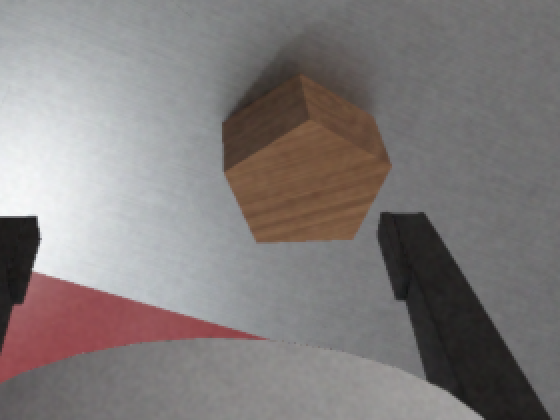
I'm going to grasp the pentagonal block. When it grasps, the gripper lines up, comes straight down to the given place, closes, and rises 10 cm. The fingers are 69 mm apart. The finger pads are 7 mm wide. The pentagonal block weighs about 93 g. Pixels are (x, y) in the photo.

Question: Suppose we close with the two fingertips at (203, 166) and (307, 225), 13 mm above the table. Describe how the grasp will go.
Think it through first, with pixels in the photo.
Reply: Way in: clear.
The fingers overlap it by 26 mm from their tips.
They meet a corner or a slope.
That's too steep for friction to hold.
Answer: It slips out as the fingers close.
